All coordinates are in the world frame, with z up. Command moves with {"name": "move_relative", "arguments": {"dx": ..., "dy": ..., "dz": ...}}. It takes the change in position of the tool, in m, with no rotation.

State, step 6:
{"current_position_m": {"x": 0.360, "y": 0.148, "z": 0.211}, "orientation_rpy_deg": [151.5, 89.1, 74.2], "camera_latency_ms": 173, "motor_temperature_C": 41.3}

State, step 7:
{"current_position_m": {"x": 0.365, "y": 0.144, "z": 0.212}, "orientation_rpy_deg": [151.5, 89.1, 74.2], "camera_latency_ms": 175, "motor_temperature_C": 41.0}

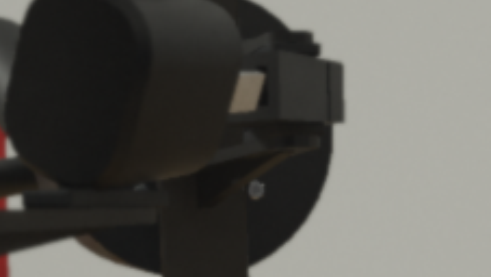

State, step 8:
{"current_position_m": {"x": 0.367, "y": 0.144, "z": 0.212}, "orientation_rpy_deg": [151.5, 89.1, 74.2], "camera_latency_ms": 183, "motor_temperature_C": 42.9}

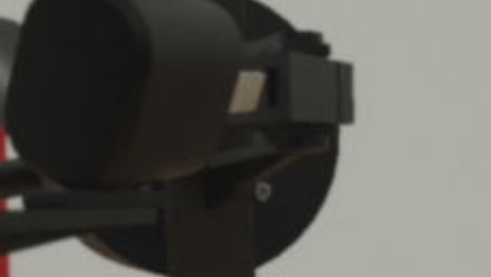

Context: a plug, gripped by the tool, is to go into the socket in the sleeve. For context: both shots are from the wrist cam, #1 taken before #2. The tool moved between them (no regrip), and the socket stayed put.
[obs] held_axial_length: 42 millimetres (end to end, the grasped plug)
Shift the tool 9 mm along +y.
{"name": "move_relative", "arguments": {"dx": 0.000, "dy": 0.009, "dz": 0.000}}
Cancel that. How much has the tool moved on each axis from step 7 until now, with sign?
{"x": 0.002, "y": 0.000, "z": 0.000}
